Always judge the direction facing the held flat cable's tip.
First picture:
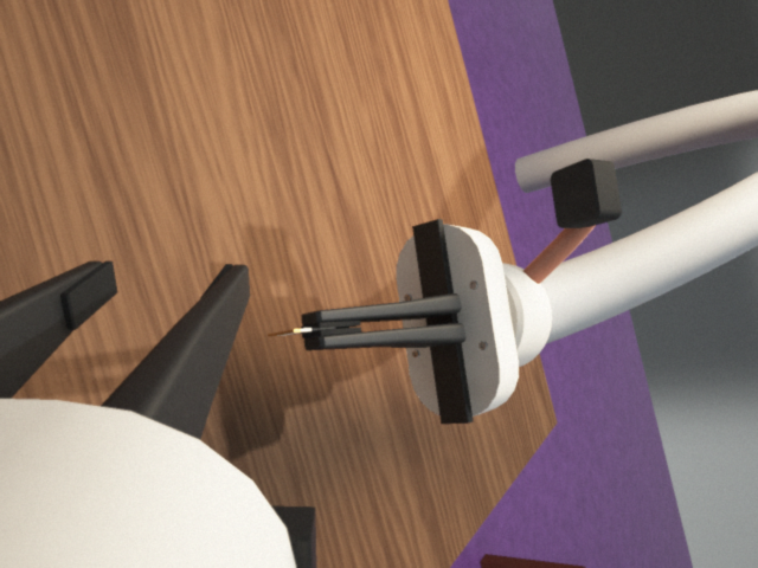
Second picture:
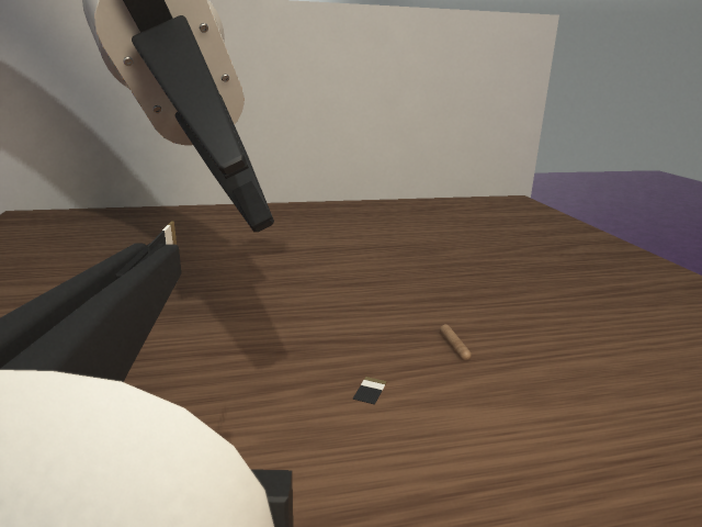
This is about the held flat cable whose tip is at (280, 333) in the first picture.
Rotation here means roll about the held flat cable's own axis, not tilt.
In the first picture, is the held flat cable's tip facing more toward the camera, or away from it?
toward
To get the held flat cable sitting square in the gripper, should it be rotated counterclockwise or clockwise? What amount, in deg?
0 degrees
